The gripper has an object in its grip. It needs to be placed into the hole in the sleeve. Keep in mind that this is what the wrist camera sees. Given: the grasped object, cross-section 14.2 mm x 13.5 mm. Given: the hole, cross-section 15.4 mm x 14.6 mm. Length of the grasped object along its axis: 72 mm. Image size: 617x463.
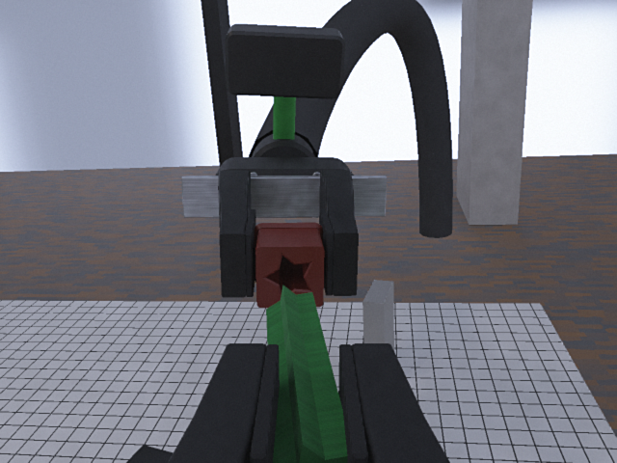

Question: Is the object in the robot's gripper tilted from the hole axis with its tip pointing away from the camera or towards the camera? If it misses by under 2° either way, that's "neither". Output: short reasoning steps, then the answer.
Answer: If it were straight, the object would be seen about 24° from end-on
It's seen about 23° from end-on
Its back end leans 24 - 23 = 1° towards the camera, so its tip points away from the camera
Answer: neither
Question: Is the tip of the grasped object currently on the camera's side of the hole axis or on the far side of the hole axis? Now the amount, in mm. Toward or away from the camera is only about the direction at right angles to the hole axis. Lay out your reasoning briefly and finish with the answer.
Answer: Tip at [292, 307], hole at [290, 277]
Gap along the axis ≈ 23.4 mm
Pushed straight in, it lands at [290, 278]
Its miss has a component of 0.8 px away from the camera
Scale that way ≈ 2.85 px/mm
Offset = 0.8 / 2.85 = 0.3 mm
Answer: 0.3 mm to the far side
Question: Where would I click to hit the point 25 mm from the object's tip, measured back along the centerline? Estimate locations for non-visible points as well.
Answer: [298, 347]
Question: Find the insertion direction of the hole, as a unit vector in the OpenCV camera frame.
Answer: [-0.06, -0.27, 0.96]
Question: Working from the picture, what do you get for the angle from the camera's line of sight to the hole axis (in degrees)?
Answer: 21
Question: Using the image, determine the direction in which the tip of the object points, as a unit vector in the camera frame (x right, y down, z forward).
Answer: [-0.09, -0.26, 0.96]
